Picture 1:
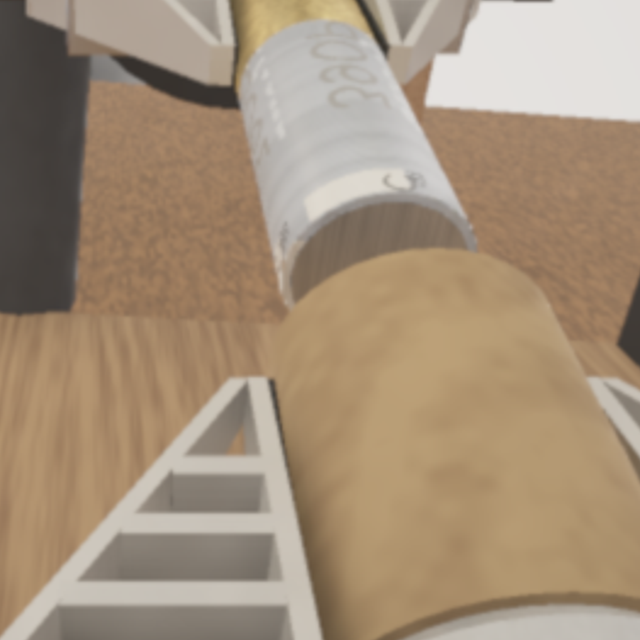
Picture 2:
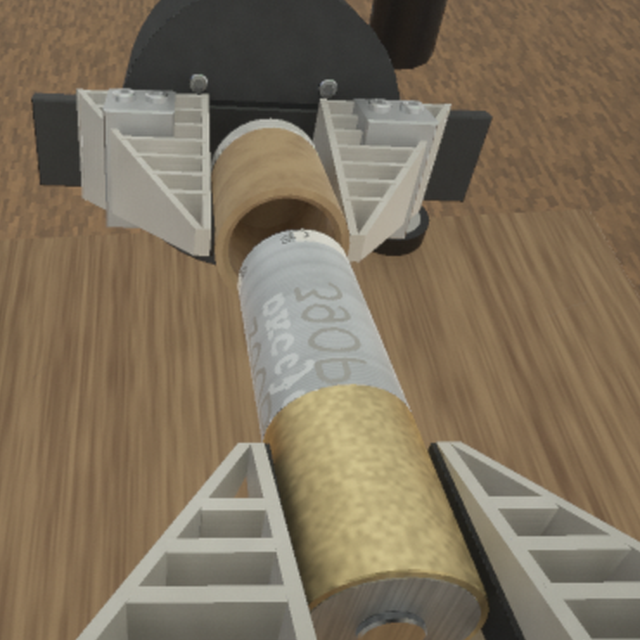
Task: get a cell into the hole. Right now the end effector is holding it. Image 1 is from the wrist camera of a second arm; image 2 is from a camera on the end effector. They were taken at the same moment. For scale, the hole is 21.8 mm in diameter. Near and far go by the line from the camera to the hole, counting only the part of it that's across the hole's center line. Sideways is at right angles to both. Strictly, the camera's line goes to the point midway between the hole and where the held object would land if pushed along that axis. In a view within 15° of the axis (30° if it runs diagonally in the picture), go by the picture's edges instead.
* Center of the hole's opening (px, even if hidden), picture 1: [408, 358]
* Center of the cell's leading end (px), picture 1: [378, 274]
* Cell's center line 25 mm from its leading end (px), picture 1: [335, 152]
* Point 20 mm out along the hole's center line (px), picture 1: [369, 233]
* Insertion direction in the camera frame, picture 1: [0.00, 0.64, -0.77]
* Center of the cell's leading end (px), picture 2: [293, 278]
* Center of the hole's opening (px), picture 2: [281, 251]
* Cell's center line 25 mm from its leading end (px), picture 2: [316, 362]
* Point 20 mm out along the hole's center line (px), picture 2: [294, 305]
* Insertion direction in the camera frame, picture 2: [0.02, -0.65, 0.76]
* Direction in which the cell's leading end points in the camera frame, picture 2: [-0.01, -0.66, 0.75]
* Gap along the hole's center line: 12 mm
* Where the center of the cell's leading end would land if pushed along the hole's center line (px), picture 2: [285, 248]
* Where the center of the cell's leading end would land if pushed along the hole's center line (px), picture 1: [403, 353]

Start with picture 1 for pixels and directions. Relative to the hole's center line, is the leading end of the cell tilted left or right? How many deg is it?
2 deg right

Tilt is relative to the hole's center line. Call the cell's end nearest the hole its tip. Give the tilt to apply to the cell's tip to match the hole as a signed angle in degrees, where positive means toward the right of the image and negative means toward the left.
-2°

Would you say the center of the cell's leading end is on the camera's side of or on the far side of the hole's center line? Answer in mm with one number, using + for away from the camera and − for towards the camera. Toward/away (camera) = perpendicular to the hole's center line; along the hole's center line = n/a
-1

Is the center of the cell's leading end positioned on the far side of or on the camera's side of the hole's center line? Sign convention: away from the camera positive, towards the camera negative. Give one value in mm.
-1

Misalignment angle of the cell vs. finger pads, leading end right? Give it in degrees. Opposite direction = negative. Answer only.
-1
